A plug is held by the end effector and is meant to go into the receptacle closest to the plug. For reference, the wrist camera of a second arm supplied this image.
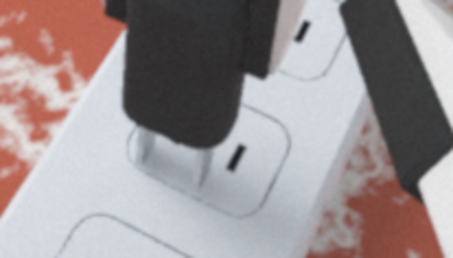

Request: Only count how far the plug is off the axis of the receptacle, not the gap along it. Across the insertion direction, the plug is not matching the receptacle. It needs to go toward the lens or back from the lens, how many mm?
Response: Back from the lens, 7 mm.
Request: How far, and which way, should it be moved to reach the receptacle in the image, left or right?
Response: 7 mm right
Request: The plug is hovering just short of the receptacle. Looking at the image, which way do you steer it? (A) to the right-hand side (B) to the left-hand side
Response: A
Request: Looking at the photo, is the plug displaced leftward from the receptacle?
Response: Yes
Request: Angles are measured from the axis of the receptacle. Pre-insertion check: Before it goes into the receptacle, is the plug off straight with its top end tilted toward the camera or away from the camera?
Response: Its top end is tilted 8° away from the camera.
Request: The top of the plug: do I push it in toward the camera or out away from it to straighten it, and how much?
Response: In toward the camera, 8 degrees
